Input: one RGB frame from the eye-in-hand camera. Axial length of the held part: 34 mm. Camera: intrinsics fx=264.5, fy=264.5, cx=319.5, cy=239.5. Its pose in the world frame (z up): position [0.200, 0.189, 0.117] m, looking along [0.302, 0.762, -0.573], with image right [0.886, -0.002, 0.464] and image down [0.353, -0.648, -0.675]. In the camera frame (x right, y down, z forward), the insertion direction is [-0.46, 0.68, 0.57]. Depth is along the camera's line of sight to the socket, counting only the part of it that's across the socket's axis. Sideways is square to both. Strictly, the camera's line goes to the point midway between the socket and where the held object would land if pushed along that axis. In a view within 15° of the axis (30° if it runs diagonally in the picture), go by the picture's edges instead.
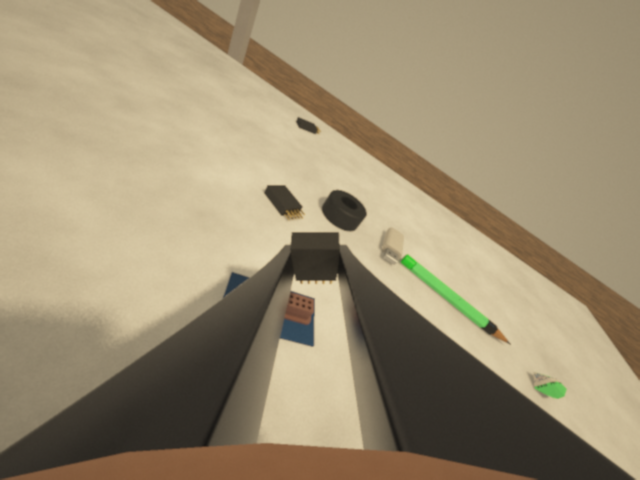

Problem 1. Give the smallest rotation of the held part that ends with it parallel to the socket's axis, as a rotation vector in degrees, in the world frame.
[-16, 27, 0]
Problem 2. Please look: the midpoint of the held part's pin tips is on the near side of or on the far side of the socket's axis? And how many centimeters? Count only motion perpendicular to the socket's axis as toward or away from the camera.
Far side, 0.14 cm
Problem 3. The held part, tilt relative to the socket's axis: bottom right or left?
Right
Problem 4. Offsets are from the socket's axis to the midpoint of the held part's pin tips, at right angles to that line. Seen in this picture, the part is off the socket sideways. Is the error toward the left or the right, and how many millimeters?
Toward the right, 0.9 mm
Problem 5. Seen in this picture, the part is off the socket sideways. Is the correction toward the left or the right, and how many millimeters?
Toward the left, 0.9 mm
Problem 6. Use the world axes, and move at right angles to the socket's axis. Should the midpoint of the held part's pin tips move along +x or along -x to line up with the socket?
-x
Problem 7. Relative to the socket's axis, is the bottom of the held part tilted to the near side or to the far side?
Far side
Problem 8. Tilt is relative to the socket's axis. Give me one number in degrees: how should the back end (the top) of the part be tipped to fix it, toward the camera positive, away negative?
-27°
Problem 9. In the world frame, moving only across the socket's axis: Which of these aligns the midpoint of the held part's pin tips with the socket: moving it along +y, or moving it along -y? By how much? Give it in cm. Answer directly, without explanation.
-y, 0.09 cm
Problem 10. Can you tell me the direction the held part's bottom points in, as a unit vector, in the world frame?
[0.45, 0.26, -0.85]
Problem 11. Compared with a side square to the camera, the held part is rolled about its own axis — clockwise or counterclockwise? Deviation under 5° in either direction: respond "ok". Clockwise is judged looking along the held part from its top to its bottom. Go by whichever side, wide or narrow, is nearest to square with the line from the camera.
ok
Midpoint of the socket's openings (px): (297, 300)
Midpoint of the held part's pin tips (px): (316, 279)
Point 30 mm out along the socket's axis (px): (324, 265)
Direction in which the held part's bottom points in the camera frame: [0.00, 0.56, 0.83]
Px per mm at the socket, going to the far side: 1.5
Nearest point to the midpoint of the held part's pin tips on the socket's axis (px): (313, 280)
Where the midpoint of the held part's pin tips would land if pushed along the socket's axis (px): (300, 300)
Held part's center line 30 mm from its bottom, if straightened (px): (348, 237)
